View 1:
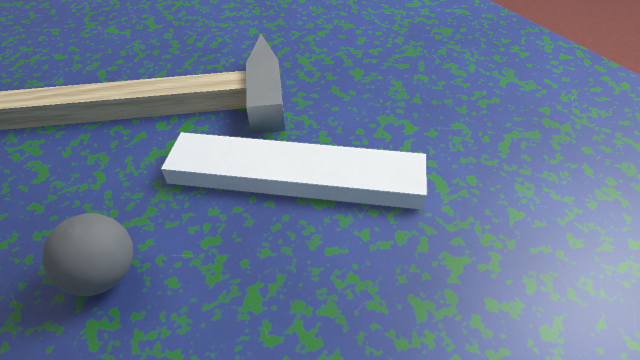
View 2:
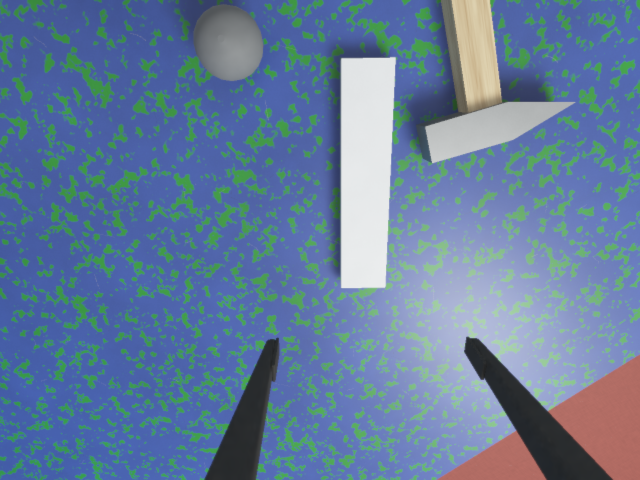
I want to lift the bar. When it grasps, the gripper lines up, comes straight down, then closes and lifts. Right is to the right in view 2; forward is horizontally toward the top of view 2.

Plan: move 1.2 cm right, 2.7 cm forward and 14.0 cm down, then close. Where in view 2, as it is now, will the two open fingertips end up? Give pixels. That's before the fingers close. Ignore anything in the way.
(315, 185) and (410, 185)

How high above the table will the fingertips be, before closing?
0.7 cm

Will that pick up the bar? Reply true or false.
true

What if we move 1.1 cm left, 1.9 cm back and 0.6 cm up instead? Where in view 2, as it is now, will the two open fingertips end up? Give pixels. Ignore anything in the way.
(247, 402) and (432, 400)

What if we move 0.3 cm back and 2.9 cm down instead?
(285, 309) and (438, 308)

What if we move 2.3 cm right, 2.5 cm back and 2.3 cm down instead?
(342, 362) and (492, 361)

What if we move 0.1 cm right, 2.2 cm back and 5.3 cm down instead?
(293, 317) and (420, 316)

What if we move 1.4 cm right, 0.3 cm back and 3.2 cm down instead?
(318, 306) and (467, 305)

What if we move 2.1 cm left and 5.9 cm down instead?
(246, 272) and (376, 272)
